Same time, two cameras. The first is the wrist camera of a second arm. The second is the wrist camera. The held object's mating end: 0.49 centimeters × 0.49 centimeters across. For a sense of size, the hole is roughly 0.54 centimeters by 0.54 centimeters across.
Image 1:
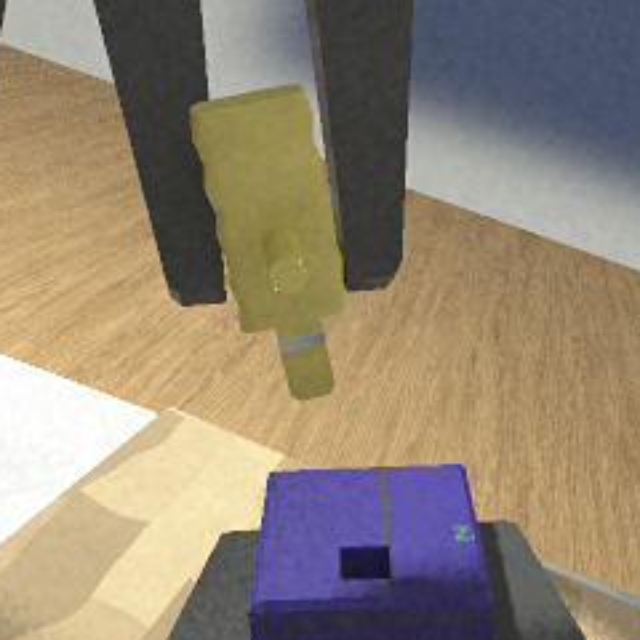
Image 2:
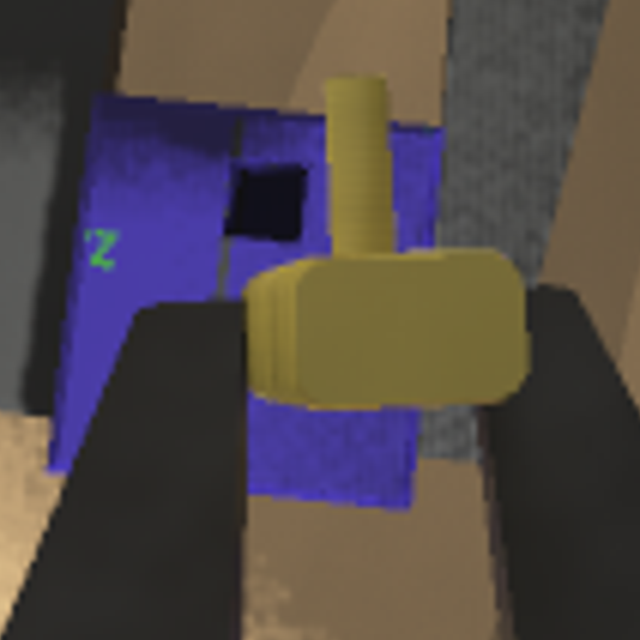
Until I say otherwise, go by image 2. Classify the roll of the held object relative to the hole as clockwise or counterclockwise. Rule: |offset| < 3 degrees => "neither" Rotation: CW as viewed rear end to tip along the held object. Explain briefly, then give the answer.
Across its tip, its midline runs from (320, 303) to (322, 362)
Matched to the hole, that would run from (324, 303) to (318, 362)
So it's rolled about 8° counterclockwise
Final answer: counterclockwise

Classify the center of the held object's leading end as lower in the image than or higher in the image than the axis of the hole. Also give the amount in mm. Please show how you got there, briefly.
Tip at (321, 333), hole at (265, 199)
Gap along the axis ≈ 16.4 mm
Pushed straight in, it lands at (325, 337)
Its miss has a component of 137.4 px toward the bottom of the picture
Scale that way ≈ 14.71 px/mm
Offset = 137.4 / 14.71 = 9.3 mm
Final answer: lower, 9.3 mm

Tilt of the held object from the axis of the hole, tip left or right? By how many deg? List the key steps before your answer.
Tip at (321, 333)
30 mm back along its center line: (402, 329)
If it were straight, that would be at (311, 322)
The difference has a component of 91.1 px right
At about 20.66 px/mm, that's 91.1 / 20.66 = 4.4 mm
Its rear end leans asin(4.4 / 30) = 8° that way, so its tip points left
Final answer: left, 8 degrees
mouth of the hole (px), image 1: (365, 562)
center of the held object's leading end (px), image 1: (312, 390)
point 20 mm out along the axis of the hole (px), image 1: (359, 397)
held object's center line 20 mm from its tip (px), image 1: (274, 220)
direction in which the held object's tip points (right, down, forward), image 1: [0.17, 0.91, 0.37]
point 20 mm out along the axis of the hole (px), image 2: (251, 174)
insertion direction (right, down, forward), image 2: [0.02, 0.26, 0.96]
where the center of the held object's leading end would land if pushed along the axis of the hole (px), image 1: (320, 515)
